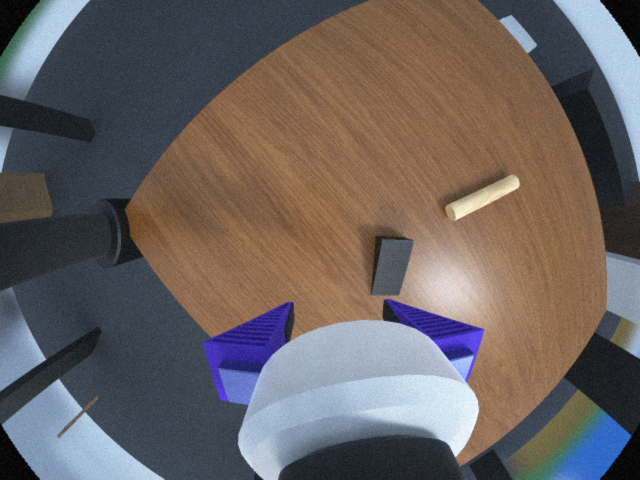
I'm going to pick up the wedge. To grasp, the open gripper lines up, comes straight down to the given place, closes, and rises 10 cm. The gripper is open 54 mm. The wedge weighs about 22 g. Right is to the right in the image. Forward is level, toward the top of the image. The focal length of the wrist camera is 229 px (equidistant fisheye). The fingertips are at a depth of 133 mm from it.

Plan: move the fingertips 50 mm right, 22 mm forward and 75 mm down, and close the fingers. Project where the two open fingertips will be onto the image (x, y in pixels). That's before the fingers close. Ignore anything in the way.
[358, 252] and [414, 250]

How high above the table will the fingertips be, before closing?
13 mm

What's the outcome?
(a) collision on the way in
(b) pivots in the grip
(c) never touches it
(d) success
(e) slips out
d

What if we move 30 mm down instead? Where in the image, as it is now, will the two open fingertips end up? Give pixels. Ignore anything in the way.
[298, 293] and [372, 291]

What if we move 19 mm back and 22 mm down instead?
[298, 320] and [372, 318]

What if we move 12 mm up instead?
[291, 320] and [387, 316]

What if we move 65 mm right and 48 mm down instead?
[381, 284] and [438, 280]
